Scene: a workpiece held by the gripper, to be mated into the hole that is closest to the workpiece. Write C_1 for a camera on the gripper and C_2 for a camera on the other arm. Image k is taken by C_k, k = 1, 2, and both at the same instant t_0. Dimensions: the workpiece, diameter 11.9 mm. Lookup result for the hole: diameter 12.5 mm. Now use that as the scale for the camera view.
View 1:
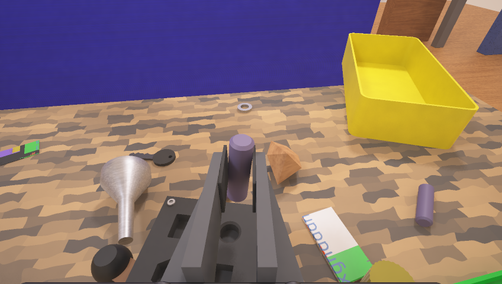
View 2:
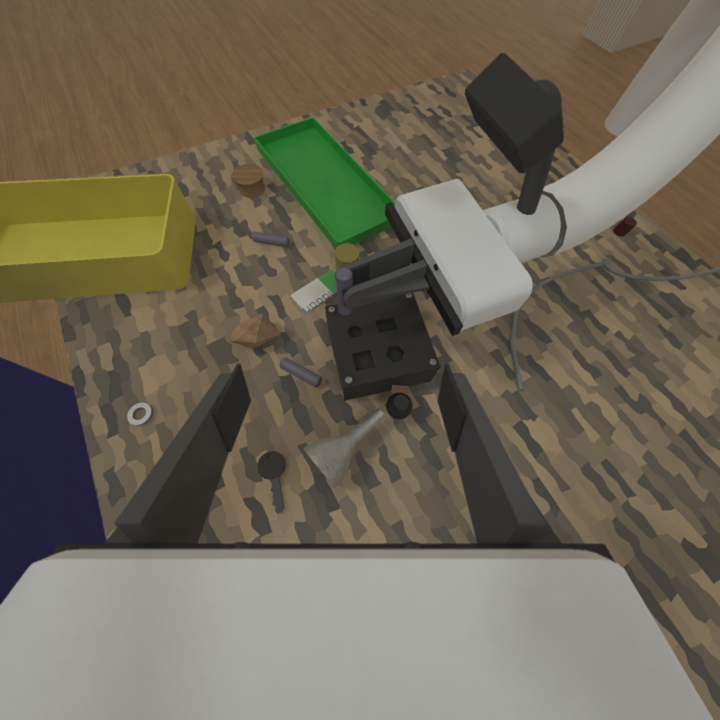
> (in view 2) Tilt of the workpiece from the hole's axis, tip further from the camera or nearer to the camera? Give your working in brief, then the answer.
If it were straight, the workpiece would be seen about 33° from end-on
It's seen about 38° from end-on
Its top leans 38 - 33 = 5° further from the camera, so its tip points nearer to the camera
Answer: nearer
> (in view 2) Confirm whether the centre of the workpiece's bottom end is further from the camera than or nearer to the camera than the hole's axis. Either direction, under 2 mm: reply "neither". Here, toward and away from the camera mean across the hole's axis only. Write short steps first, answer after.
View 2: tip at [345, 310], hole at [355, 330]
View 1: tip at [237, 195], hole at [229, 231]
Let g be the gap along the axis, d the offset away from view 2's camera, and s the offset to the right in view 2
s ≈ -8.5 mm
In view 2 it looks 16.4 mm out along the axis: 0.49 g + 0.87 d + 0.03 s = 16.4
In view 1 it looks 19.2 mm out along the axis: 0.49 g - 0.45 d - 0.75 s = 19.2
Solving: g = 28.8 mm, d = 2.9 mm
Answer: further
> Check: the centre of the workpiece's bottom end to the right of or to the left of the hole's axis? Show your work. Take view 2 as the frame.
Tip at [345, 310], hole at [355, 330]
Gap along the axis ≈ 28.9 mm
Pushed straight in, it lands at [346, 328]
Its miss has a component of 9.3 px to the left
Scale that way ≈ 1.1 px/mm
Offset = 9.3 / 1.1 = 8.5 mm
Answer: left
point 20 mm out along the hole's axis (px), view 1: [227, 214]
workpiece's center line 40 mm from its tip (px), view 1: [241, 144]
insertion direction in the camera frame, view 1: [0.00, 0.76, 0.65]
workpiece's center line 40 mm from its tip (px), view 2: [344, 275]
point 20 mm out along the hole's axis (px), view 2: [355, 319]
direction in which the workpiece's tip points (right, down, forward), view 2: [-0.01, 0.49, 0.87]
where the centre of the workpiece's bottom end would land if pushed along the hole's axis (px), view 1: [238, 222]
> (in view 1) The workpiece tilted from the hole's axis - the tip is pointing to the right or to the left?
left
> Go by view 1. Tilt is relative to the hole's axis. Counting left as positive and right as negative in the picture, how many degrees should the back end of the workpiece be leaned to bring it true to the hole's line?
6°
